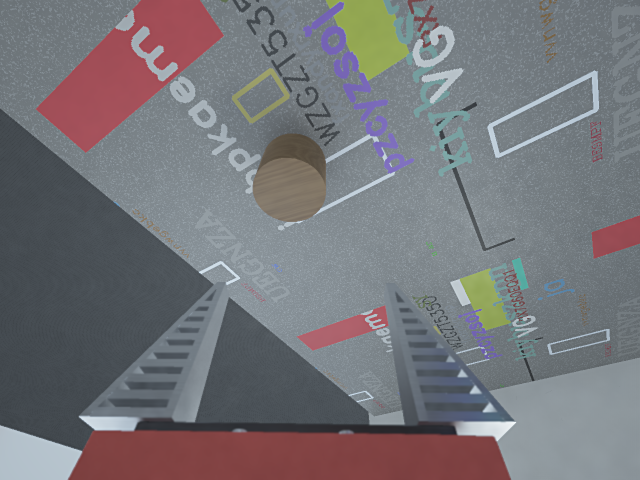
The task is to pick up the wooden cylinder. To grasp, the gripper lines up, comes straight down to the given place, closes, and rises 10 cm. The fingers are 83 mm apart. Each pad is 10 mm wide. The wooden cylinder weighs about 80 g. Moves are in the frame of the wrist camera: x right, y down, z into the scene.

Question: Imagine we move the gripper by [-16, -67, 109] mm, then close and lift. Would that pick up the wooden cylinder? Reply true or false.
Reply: true
